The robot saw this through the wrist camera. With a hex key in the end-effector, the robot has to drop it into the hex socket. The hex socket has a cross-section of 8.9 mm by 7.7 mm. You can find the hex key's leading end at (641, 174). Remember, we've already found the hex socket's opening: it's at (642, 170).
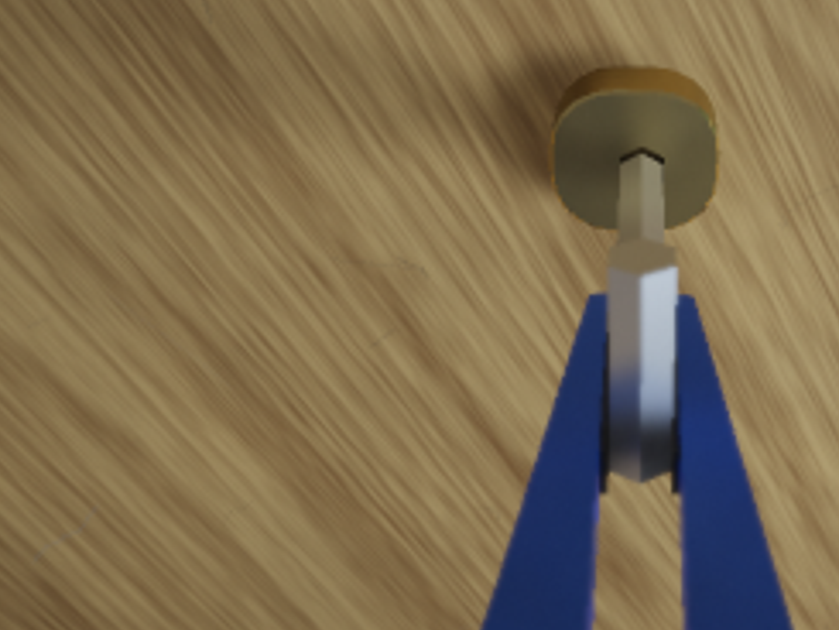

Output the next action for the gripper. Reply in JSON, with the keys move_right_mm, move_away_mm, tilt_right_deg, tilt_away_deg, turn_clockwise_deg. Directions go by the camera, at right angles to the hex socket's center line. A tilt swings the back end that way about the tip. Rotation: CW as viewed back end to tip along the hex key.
{"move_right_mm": 0.1, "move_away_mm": 0.0, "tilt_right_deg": 0, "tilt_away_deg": 0, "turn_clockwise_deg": 0}

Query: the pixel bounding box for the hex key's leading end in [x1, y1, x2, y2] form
[623, 156, 659, 191]

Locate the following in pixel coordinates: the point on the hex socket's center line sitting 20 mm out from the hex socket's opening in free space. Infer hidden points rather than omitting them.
(641, 227)

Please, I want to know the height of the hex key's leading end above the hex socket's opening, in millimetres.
1 mm

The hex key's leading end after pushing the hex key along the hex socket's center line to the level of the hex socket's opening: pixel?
(641, 170)
